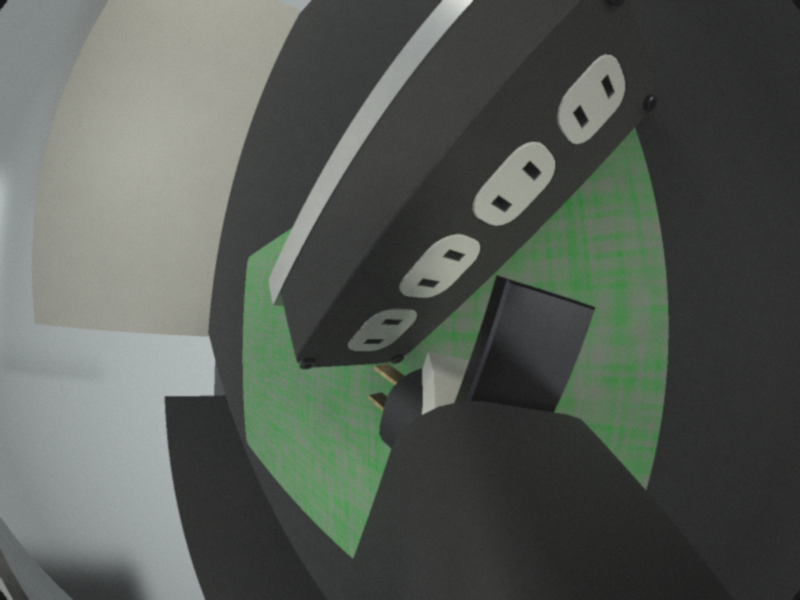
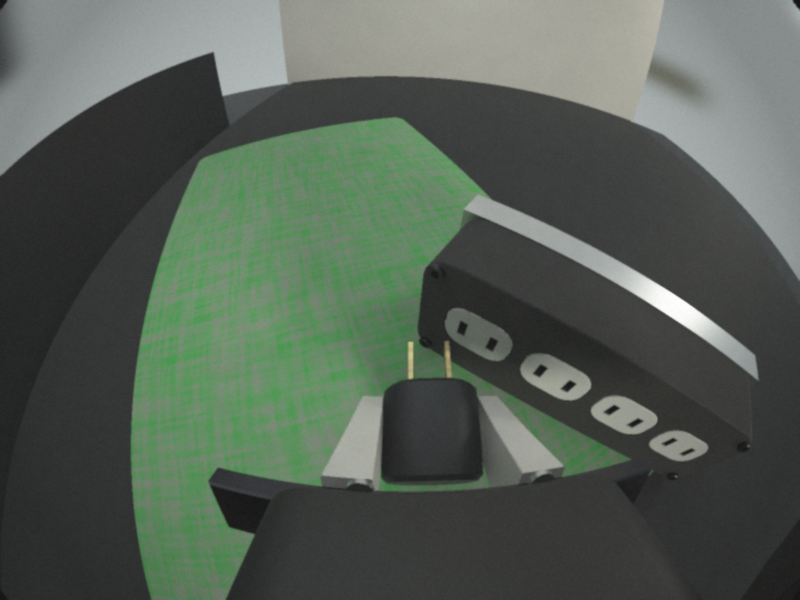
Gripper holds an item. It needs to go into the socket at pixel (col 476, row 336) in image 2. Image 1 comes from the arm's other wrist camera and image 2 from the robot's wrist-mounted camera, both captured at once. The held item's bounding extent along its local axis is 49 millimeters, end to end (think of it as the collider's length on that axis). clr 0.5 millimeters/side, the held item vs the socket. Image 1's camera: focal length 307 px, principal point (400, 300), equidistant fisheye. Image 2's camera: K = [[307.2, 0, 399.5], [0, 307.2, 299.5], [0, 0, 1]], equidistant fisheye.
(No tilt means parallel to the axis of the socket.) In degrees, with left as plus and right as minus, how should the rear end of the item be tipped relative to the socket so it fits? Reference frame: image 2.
+33°
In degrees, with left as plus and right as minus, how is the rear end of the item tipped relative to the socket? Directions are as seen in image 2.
-33°
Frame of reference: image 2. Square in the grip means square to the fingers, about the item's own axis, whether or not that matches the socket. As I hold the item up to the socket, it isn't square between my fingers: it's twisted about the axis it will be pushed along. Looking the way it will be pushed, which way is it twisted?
Counterclockwise
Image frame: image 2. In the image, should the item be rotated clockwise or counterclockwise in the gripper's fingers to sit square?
clockwise
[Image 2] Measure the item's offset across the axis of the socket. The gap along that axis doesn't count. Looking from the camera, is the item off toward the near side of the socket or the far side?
Far side
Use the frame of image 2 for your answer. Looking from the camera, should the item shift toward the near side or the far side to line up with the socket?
Near side
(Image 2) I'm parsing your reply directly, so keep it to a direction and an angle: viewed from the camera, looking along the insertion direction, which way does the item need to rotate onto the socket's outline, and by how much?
clockwise 4°
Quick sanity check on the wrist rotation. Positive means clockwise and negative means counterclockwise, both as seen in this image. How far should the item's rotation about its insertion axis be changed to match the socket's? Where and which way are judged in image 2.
4°
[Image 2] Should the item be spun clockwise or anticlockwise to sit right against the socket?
clockwise
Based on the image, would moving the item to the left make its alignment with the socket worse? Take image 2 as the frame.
Yes
